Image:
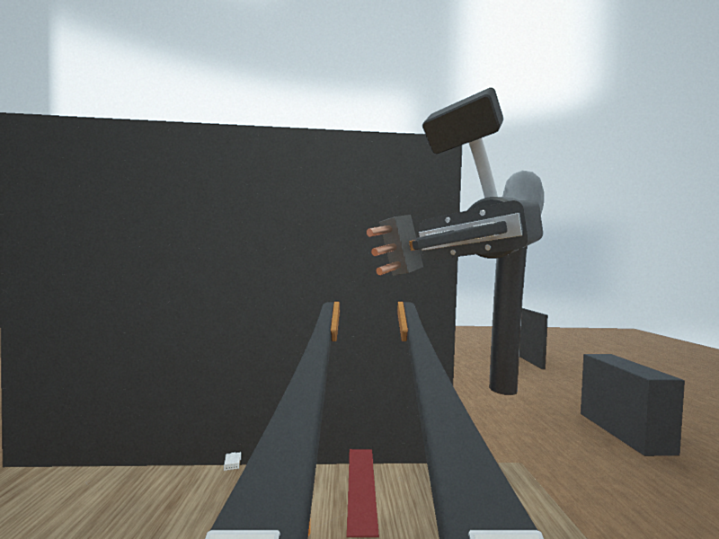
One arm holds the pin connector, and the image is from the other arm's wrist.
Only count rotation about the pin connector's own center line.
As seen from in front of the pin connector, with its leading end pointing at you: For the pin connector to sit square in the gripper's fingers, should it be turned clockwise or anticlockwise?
clockwise
